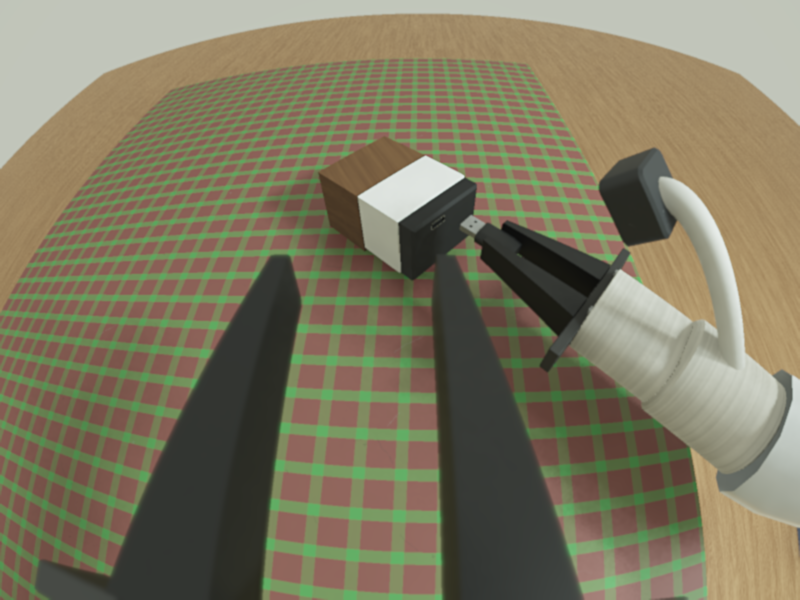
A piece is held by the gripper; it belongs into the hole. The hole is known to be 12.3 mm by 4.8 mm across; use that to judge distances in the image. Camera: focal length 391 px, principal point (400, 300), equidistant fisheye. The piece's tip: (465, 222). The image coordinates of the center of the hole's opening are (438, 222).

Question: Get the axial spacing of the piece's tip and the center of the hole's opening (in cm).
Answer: 1.99 cm
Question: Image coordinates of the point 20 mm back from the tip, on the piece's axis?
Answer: (492, 238)
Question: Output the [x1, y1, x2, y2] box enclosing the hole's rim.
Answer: [431, 215, 444, 229]
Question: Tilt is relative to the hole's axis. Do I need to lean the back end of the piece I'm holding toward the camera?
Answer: Yes.
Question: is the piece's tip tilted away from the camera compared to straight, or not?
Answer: no
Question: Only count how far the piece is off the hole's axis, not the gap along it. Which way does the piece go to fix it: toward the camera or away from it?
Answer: Away from the camera, 7.6 mm.
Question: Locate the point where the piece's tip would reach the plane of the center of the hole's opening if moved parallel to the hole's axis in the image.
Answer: (440, 207)
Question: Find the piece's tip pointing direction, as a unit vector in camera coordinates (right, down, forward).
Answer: [-0.76, -0.55, 0.35]
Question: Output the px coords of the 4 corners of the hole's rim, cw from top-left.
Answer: (432, 224), (444, 215), (444, 220), (431, 229)
